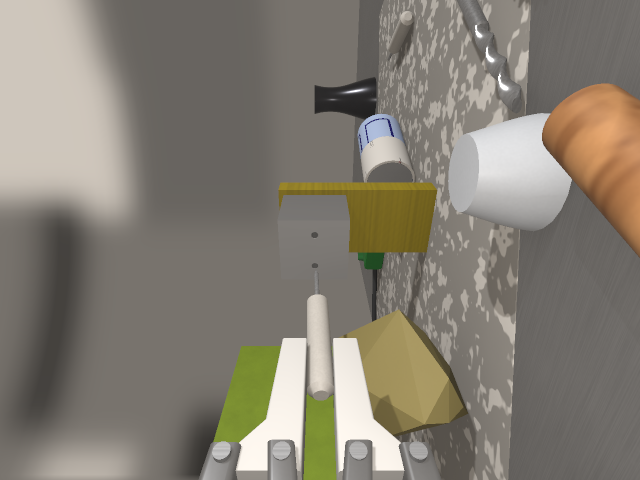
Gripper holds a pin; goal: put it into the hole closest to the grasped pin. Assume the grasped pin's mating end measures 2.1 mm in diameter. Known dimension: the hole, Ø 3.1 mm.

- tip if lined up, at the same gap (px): (314, 269)
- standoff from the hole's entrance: 3 mm
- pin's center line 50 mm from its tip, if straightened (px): (314, 347)
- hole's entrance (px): (314, 266)
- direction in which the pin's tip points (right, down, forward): [-0.03, -0.51, 0.86]
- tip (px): (316, 270)
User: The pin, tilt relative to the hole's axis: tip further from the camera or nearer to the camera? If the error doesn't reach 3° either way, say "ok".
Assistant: ok
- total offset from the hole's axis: 1 mm
